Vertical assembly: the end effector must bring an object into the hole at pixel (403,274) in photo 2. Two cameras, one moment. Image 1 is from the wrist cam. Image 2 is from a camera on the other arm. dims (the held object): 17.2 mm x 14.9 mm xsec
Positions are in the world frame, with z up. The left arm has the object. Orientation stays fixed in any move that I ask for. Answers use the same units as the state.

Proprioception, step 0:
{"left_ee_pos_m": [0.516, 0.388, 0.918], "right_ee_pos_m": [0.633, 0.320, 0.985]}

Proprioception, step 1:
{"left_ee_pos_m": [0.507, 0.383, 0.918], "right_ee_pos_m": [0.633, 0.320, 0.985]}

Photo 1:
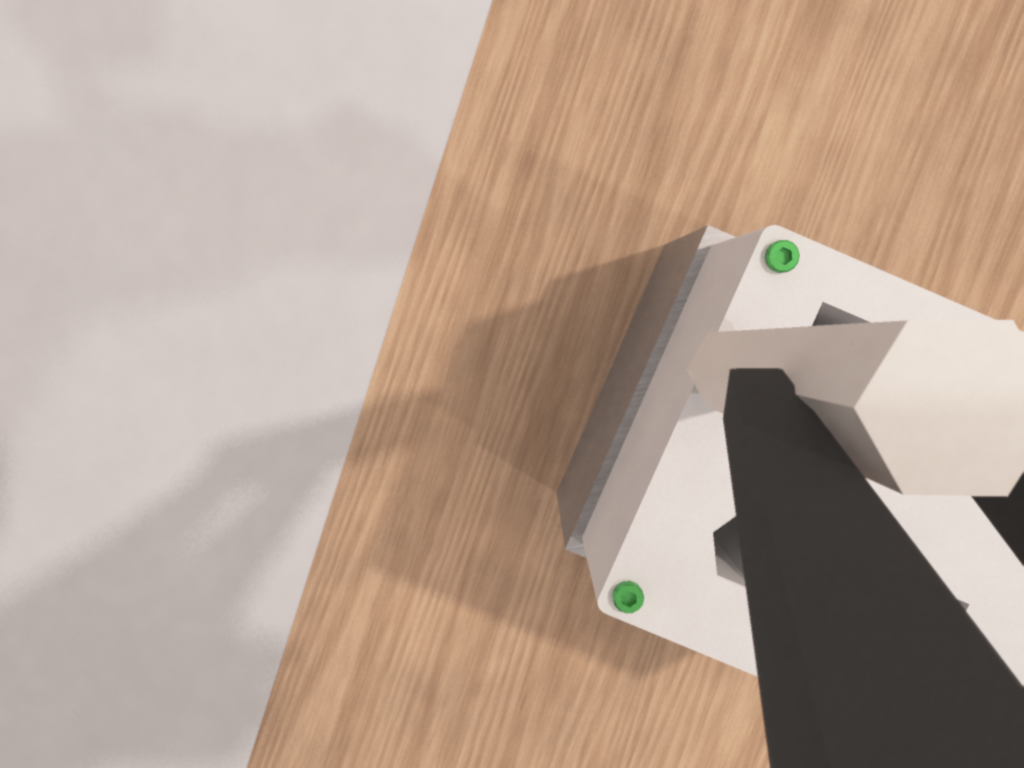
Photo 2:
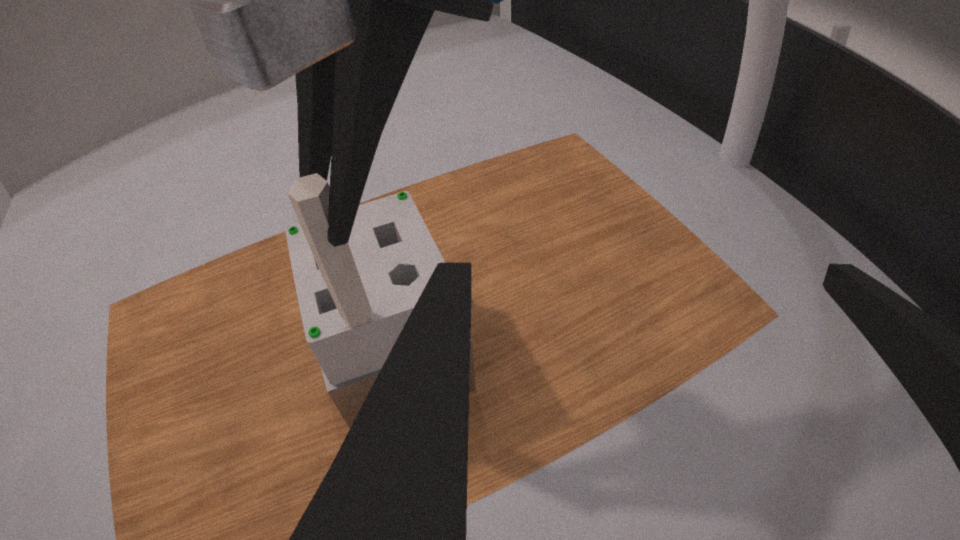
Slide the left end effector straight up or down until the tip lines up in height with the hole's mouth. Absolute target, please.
[0.507, 0.383, 0.912]
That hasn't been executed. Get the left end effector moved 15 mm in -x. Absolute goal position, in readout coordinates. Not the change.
[0.492, 0.383, 0.918]
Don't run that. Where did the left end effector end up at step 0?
[0.516, 0.388, 0.918]
